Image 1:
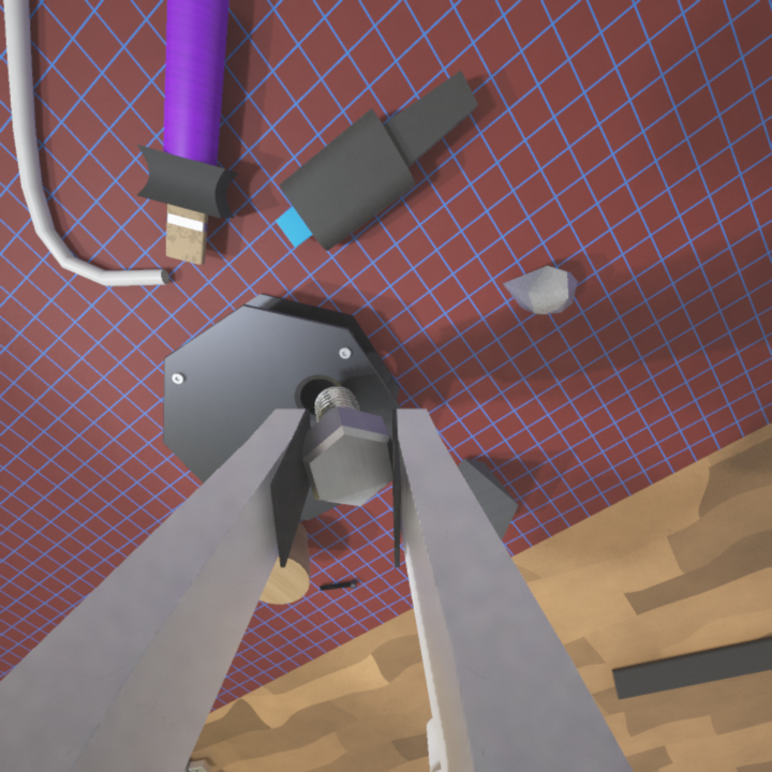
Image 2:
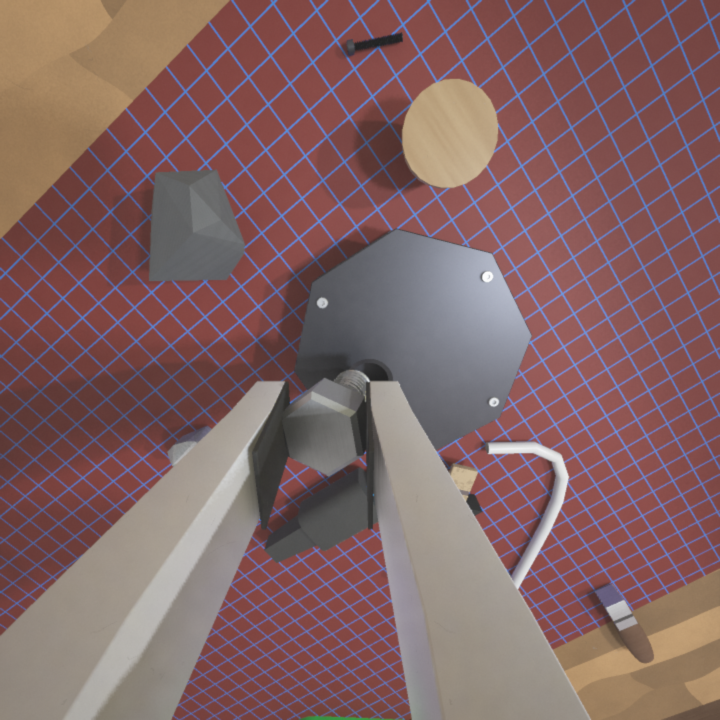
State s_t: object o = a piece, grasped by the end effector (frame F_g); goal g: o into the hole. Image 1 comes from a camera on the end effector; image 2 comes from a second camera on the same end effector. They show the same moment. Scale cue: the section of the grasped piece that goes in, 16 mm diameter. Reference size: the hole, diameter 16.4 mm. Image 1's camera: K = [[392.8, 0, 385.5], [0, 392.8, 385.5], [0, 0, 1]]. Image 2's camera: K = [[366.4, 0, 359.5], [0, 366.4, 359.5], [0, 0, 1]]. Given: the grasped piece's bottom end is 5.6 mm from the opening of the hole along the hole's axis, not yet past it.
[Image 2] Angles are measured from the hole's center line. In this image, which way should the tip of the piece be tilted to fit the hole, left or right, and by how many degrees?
Left, 13.1 degrees

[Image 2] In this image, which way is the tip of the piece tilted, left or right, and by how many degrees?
Right, 13.1 degrees

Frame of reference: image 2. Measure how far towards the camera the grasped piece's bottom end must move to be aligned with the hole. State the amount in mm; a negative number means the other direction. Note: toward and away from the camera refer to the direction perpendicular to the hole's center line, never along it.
0.2

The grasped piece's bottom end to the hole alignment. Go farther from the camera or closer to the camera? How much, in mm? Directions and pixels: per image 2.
0.2 mm closer
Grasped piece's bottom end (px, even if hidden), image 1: [335, 404]
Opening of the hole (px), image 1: [320, 398]
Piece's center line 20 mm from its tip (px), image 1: [342, 430]
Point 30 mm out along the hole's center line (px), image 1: [306, 438]
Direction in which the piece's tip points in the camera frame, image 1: [-0.23, -0.40, 0.89]
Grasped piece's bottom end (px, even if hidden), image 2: [353, 387]
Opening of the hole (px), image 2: [369, 381]
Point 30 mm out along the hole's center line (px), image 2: [371, 412]
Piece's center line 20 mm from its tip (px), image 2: [339, 407]
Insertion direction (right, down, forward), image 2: [0.00, -0.30, 0.95]
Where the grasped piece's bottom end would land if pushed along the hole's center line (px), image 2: [353, 382]
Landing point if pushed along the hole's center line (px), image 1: [337, 398]
